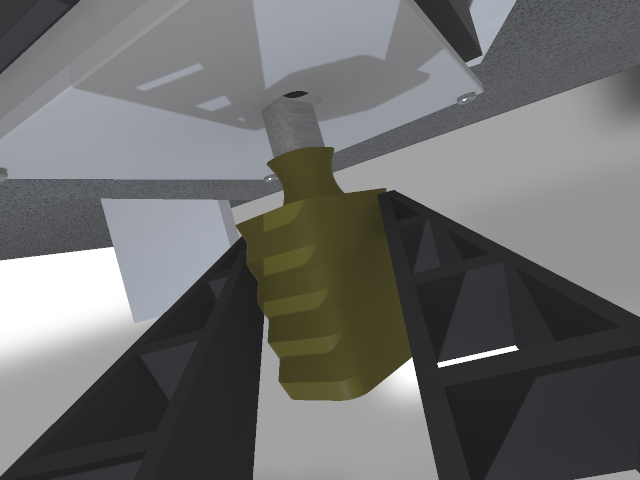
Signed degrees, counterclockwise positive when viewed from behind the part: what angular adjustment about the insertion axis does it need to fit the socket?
-10.0
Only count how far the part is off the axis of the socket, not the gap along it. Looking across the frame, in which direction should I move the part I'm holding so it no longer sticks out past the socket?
To the right.
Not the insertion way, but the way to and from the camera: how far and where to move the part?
1.9 mm closer to the camera
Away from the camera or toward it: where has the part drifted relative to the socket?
Away from it
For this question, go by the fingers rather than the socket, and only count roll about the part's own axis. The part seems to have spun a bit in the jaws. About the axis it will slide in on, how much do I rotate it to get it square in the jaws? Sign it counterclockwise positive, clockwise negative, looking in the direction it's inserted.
-29.5°
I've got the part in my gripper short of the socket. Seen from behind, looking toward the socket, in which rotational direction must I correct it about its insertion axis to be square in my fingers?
Clockwise
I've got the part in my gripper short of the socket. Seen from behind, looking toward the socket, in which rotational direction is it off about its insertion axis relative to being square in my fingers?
Counter-clockwise
